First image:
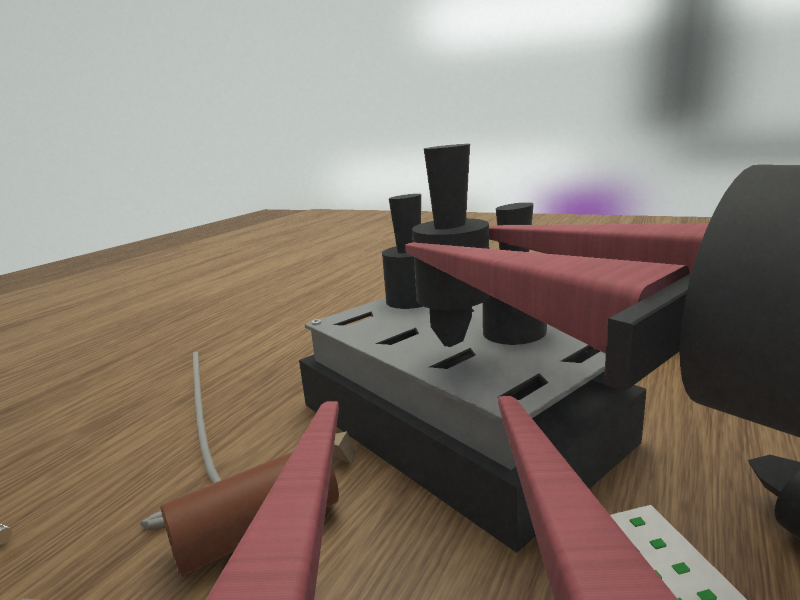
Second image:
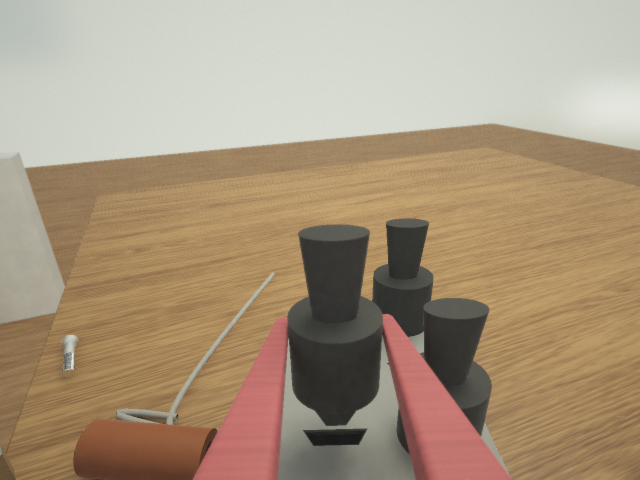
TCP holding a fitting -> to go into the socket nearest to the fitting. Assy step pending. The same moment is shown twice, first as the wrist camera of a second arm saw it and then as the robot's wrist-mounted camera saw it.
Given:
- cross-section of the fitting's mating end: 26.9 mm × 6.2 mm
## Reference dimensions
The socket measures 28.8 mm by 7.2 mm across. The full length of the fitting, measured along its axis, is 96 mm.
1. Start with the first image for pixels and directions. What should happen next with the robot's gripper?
It's lined up and straight, so slide it straight in.
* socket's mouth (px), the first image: (455, 359)
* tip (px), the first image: (455, 343)
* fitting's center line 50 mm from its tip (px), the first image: (451, 247)
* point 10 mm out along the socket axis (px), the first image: (455, 341)
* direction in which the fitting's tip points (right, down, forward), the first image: [0.07, 0.94, 0.33]
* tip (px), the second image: (335, 423)
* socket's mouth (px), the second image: (335, 437)
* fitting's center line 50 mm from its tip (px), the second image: (335, 336)
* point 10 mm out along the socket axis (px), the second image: (335, 422)
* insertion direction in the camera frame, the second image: [0.02, 0.91, 0.42]
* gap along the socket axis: 8.9 mm
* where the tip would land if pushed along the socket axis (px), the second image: (335, 436)
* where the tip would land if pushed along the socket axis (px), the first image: (455, 359)
